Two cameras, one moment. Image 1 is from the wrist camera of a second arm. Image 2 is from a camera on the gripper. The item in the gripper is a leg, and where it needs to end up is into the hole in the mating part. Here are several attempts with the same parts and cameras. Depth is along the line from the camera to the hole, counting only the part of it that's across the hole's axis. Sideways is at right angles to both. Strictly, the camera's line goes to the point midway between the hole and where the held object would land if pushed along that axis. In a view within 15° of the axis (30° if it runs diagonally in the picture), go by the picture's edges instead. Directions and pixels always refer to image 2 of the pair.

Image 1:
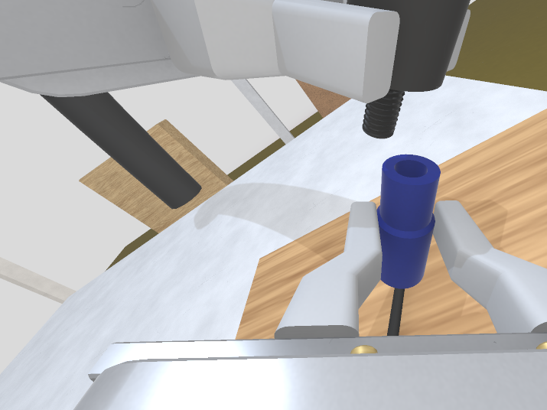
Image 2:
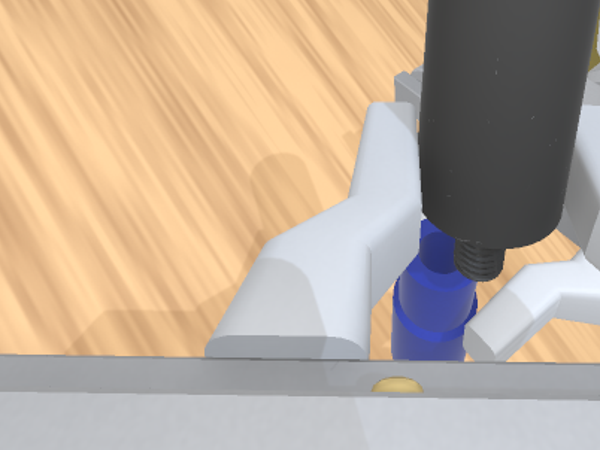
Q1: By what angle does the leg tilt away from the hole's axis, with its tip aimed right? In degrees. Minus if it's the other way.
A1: +3

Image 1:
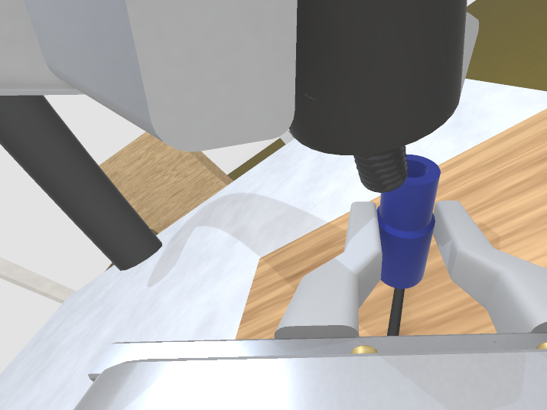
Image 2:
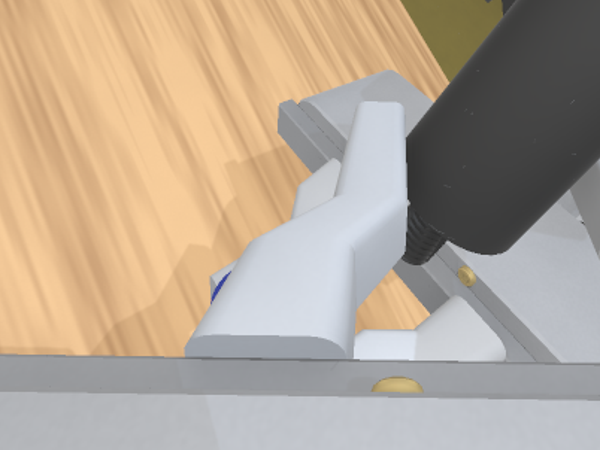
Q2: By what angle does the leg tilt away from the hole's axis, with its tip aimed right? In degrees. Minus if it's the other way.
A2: -16

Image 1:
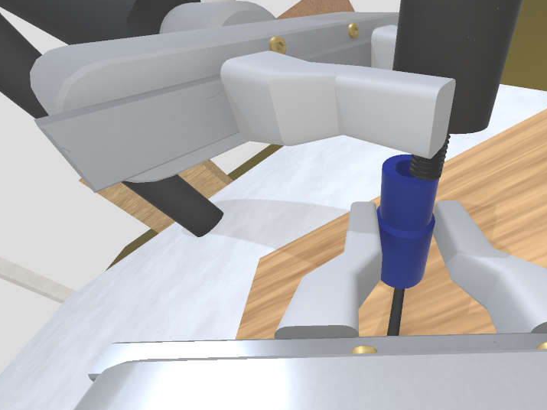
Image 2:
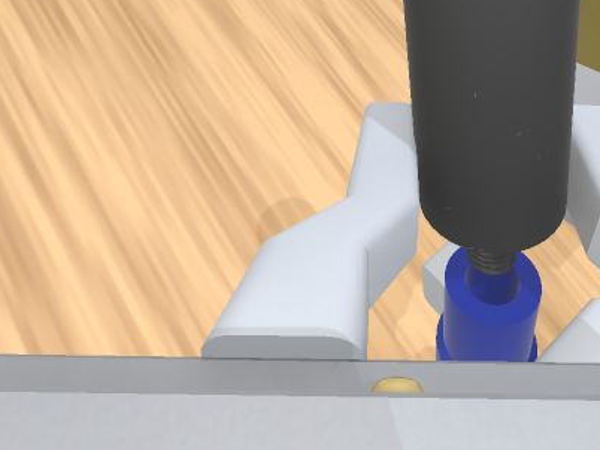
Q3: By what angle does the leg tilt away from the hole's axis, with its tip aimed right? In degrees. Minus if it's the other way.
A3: +4

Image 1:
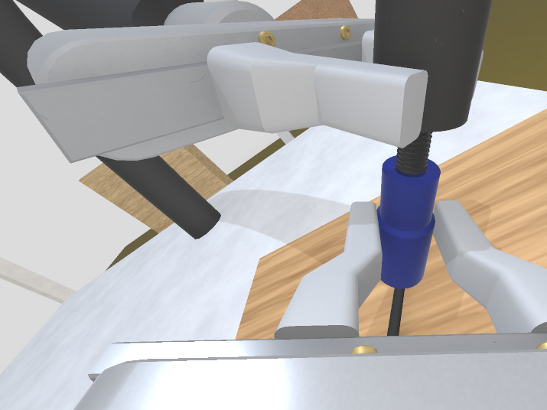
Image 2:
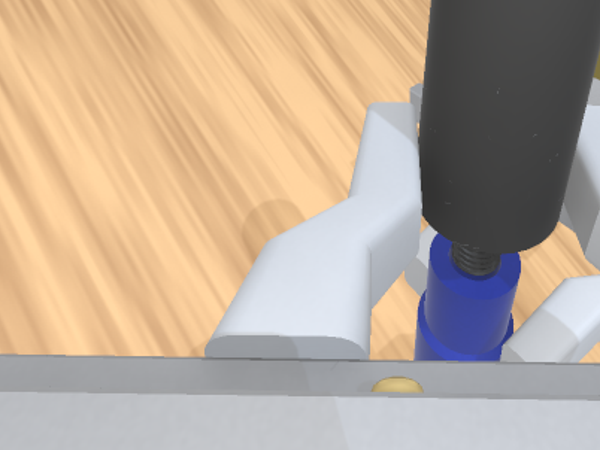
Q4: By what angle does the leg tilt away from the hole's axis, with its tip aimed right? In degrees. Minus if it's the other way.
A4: 0

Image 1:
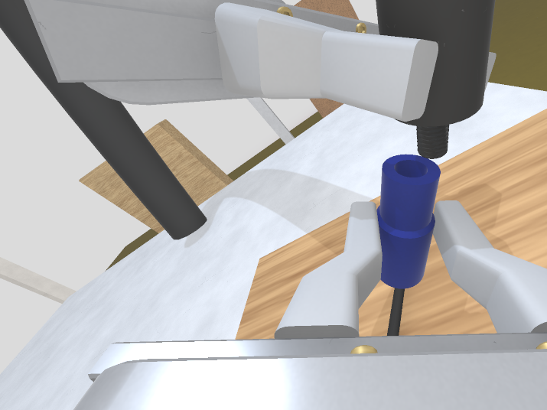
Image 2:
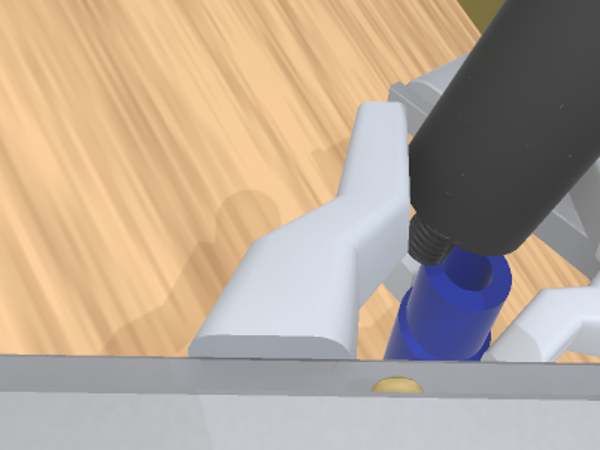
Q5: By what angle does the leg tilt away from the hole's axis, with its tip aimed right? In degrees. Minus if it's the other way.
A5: -13
